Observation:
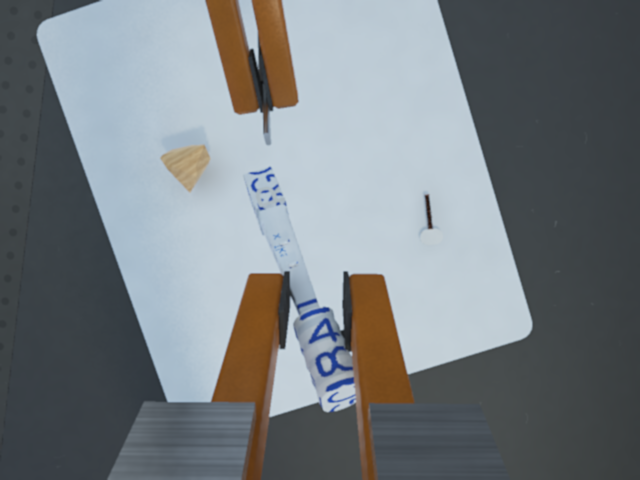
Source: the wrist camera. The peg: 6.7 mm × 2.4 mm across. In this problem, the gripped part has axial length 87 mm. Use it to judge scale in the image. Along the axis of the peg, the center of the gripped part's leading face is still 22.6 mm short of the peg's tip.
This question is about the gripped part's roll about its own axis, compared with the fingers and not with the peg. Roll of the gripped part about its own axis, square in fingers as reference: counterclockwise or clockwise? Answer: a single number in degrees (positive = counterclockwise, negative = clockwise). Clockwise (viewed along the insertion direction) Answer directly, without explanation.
4
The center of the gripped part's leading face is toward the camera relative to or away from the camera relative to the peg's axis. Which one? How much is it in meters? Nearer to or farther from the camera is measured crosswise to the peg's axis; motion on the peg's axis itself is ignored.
away, 0.0021 m
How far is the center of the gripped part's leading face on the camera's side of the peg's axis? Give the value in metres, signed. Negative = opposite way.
-0.0021
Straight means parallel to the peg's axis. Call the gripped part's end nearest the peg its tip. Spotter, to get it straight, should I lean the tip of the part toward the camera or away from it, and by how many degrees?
Toward the camera, 2°
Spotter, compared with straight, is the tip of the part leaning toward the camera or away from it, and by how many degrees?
Away from the camera, 2°
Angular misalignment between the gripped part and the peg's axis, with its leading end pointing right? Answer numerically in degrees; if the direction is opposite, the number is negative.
-14
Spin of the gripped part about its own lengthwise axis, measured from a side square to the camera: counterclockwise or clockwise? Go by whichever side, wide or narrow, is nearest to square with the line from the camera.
clockwise
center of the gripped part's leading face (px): (260, 184)
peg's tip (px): (267, 139)
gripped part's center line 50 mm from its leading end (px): (301, 290)
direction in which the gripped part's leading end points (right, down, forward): [-0.33, -0.74, 0.58]
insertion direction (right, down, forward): [-0.09, -0.80, 0.60]
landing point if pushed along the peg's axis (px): (259, 143)
